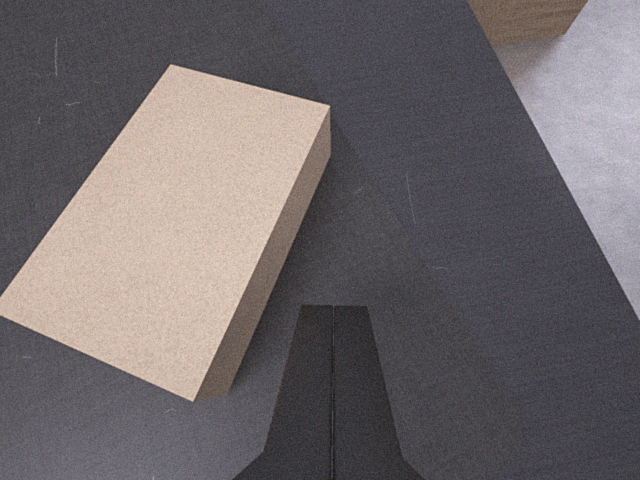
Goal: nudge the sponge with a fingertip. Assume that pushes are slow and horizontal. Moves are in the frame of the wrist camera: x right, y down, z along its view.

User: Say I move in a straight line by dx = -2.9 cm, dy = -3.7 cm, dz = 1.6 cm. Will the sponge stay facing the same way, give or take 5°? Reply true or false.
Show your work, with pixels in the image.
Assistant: The push goes from (333, 331) to (250, 216).
In the image, it goes mostly up.
The center of mass is at (196, 216). Projected to the push's height, it's at (190, 209).
The push's line passes right of the center of mass.
Pushing up, right of the center of mass, turns it counterclockwise.
Answer: false

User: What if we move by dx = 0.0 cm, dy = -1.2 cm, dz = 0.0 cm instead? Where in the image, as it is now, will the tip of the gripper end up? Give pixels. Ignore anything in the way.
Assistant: (333, 293)

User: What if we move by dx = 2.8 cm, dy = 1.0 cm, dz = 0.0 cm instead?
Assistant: (422, 364)

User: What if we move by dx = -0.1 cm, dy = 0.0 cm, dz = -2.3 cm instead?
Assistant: (332, 358)

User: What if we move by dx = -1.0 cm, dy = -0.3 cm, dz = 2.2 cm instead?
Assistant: (304, 308)

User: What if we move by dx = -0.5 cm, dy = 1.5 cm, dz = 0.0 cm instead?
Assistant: (318, 379)

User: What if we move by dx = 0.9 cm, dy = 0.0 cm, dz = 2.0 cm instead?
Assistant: (355, 316)
